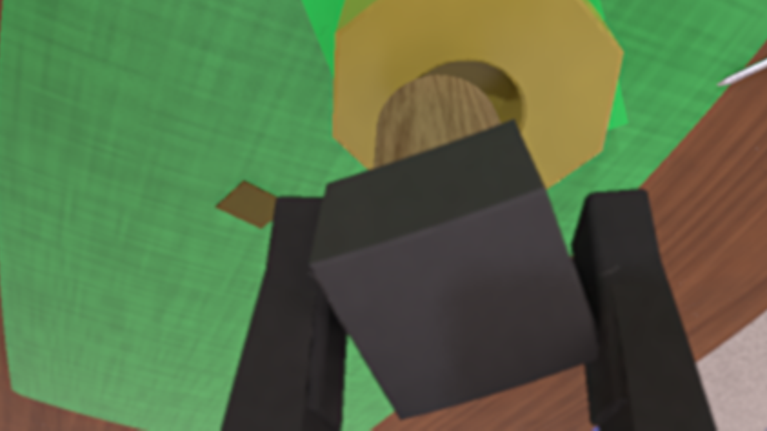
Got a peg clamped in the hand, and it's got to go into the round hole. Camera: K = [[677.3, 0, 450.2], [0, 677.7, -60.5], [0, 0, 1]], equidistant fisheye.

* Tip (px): [437, 133]
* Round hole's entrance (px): [464, 115]
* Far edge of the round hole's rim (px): [467, 163]
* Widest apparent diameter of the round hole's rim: 118 px
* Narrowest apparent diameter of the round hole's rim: 100 px
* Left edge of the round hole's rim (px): [405, 119]
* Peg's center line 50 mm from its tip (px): [456, 254]
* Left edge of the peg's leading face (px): [376, 138]
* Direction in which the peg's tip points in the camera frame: [-0.07, -0.11, 0.99]
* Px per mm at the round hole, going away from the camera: 3.5
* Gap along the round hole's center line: 13.6 mm
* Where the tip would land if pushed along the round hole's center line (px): [436, 103]
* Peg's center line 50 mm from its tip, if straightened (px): [445, 294]

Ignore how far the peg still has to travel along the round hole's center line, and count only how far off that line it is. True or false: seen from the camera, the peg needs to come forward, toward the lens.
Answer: False

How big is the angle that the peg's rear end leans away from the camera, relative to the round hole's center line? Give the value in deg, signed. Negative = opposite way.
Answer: -9

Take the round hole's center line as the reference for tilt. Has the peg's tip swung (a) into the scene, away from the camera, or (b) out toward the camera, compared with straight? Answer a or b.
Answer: a

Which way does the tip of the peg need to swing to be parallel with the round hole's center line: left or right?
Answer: Right

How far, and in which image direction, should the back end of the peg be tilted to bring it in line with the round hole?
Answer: 3° to the left
